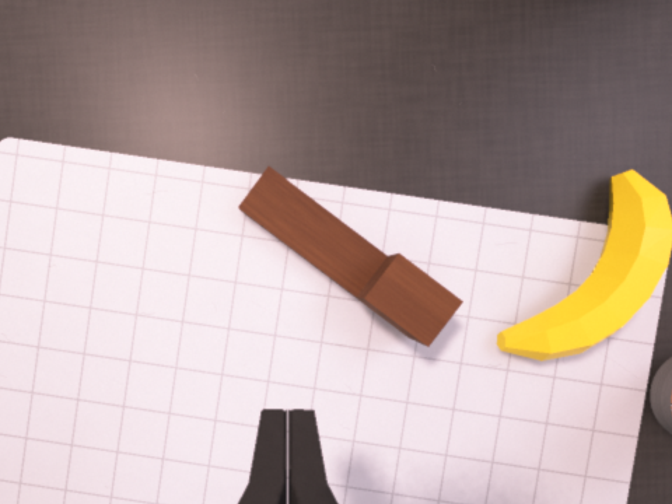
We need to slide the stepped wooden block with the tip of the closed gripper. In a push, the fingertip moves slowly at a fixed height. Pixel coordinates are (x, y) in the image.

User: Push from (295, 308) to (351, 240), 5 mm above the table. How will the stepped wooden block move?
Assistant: It slides, and turns clockwise by about 35° (seen from above).
